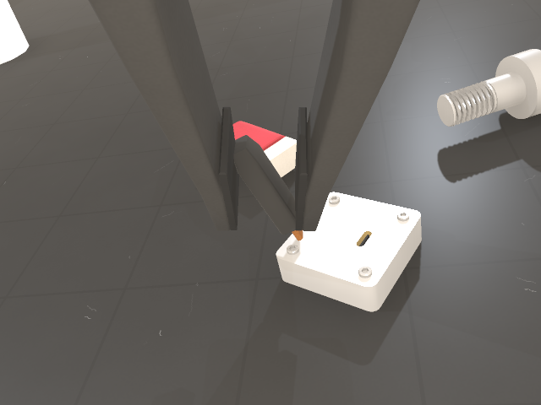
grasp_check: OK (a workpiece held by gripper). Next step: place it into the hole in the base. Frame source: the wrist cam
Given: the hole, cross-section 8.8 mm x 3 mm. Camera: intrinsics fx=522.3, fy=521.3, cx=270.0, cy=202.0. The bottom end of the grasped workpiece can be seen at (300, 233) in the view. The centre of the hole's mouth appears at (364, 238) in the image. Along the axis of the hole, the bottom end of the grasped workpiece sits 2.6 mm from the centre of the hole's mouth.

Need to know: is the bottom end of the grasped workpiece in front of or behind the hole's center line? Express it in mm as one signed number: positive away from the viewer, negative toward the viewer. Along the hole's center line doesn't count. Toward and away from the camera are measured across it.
+5.6
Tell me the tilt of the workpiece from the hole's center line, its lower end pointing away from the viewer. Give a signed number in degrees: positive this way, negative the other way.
-1
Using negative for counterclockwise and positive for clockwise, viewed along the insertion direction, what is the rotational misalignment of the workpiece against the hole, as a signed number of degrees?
-34°
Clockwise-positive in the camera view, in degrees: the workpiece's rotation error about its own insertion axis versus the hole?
-34°
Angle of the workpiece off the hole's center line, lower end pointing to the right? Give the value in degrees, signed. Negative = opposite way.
+18
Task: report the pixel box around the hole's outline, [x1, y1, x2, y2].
[356, 231, 371, 246]
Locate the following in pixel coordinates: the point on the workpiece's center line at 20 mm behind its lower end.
(274, 195)
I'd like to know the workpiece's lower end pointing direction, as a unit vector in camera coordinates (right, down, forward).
[0.49, 0.71, 0.51]
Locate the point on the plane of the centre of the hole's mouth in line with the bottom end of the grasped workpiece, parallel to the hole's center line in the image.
(301, 238)
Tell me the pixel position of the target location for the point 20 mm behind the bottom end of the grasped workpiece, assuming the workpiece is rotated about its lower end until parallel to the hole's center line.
(290, 190)
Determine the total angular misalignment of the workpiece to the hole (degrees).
18°
